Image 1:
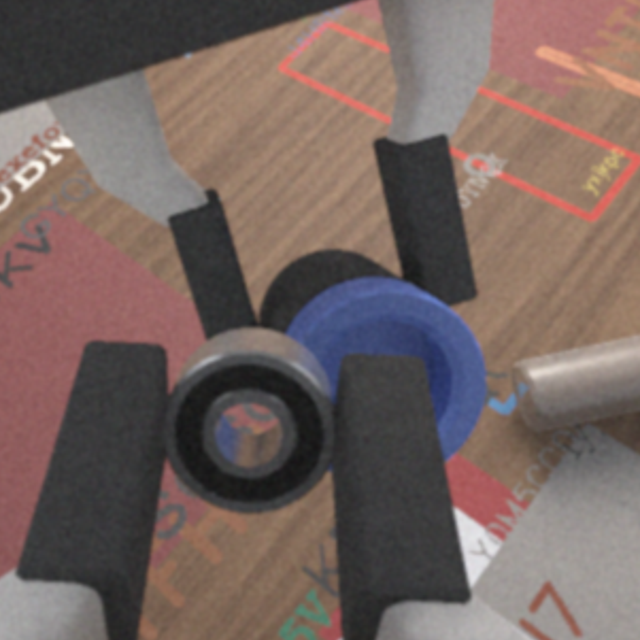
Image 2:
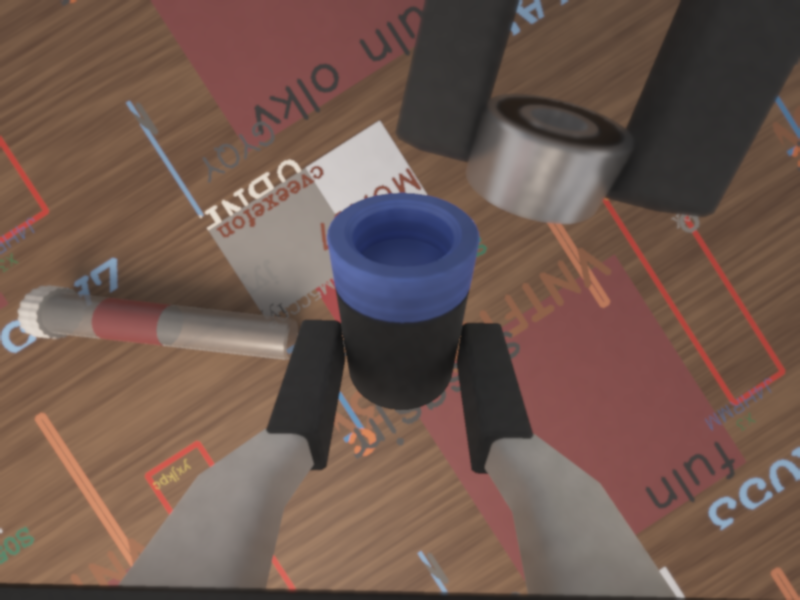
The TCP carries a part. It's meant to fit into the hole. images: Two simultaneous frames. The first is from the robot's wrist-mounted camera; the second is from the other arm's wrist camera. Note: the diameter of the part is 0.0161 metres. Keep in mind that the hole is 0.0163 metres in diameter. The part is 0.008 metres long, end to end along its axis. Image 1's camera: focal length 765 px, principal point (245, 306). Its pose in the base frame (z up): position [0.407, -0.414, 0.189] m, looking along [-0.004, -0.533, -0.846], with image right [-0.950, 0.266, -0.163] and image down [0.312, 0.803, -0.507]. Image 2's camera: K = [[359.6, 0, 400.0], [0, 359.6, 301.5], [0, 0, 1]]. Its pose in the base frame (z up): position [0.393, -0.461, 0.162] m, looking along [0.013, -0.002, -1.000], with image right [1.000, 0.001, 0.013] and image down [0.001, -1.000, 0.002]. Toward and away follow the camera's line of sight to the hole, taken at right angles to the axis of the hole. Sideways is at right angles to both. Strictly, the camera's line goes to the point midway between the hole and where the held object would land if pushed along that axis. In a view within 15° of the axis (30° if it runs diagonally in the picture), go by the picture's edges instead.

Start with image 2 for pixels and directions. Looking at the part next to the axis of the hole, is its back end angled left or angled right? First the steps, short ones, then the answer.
Leading end at (530, 185)
10 mm back along its center line: (569, 94)
If it were straight, that would be at (557, 93)
The difference has a component of 12.8 px right
At about 10.24 px/mm, that's 12.8 / 10.24 = 1.2 mm
Its back end leans asin(1.2 / 10) = 7° that way, so its leading end points left
So: right
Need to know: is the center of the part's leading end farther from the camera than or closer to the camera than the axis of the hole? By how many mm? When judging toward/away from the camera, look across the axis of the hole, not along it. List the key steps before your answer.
Image 2: leading end at (530, 185), hole at (403, 229)
Image 1: leading end at (252, 405), hole at (387, 391)
Let g be the gap along the axis, d the offset away from image 2's camera, and s the offset to the right in image 2
s ≈ 16.4 mm
In image 2 it looks 5.5 mm out along the axis: 0.83 g + 0.55 d - 0.09 s = 5.5
In image 1 it looks -11.4 mm across the axis (right is positive): -0.53 d - 0.85 s = -11.4
Solving: g = 11.6 mm, d = -4.8 mm
So: closer, 4.8 mm
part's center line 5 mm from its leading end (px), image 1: (250, 424)
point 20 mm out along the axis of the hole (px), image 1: (442, 459)
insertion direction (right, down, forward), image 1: [-0.07, -0.20, 0.98]
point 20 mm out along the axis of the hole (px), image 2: (405, 87)
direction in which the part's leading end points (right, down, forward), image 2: [-0.13, 0.69, 0.71]
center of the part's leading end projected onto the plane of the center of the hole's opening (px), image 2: (509, 259)
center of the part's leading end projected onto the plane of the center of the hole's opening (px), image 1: (244, 372)
